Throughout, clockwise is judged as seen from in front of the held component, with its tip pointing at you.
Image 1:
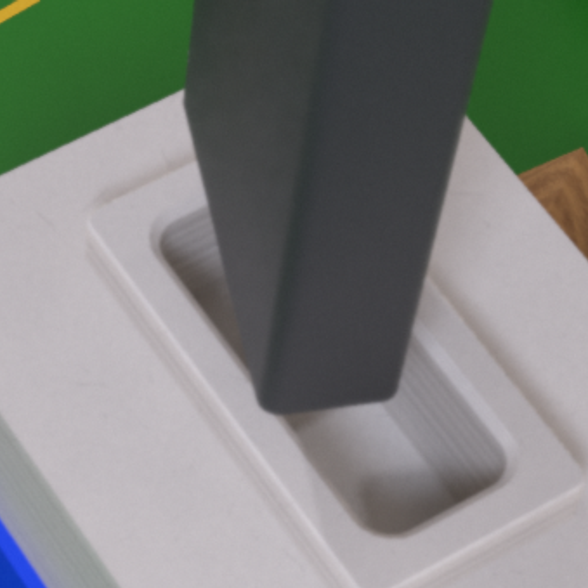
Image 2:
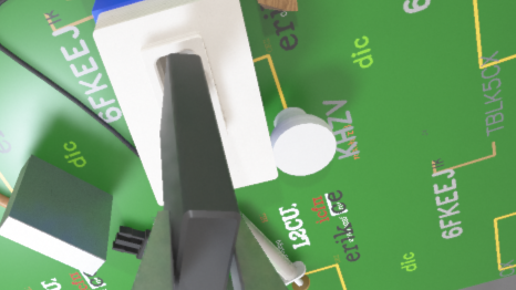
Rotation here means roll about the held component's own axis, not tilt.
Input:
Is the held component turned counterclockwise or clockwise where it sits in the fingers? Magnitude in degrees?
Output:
counterclockwise, 7°

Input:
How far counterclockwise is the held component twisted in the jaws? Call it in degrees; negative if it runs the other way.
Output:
+7
